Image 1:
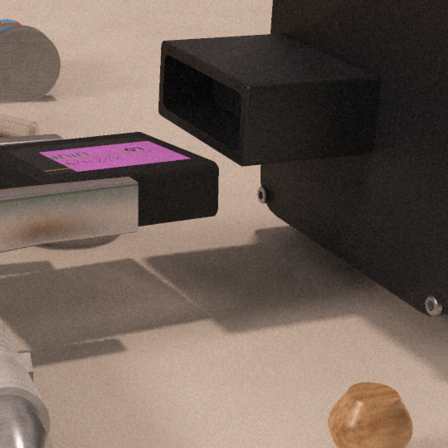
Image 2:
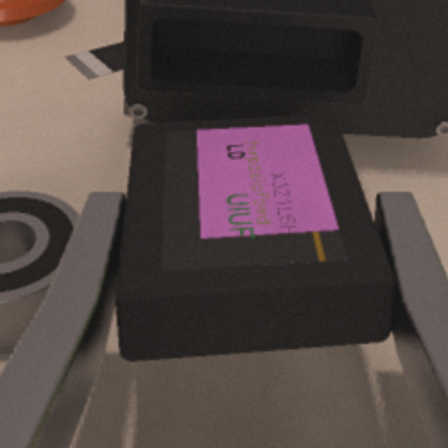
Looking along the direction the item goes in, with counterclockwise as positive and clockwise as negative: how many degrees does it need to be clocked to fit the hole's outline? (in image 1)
-5°
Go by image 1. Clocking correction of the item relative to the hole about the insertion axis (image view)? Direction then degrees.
CW 5 deg
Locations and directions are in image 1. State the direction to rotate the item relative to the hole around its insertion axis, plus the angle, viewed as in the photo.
clockwise, 5°
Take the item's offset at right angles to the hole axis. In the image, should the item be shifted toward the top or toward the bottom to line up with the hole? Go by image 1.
Toward the top
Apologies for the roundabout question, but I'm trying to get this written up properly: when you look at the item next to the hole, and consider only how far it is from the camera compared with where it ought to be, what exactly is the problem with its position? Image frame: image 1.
It's too far from the camera
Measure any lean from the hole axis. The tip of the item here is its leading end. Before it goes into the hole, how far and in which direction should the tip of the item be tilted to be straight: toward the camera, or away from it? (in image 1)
4° toward the camera
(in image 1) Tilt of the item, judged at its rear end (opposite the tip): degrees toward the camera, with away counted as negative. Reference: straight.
4°
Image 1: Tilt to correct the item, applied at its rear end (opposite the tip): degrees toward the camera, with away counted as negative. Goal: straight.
-4°
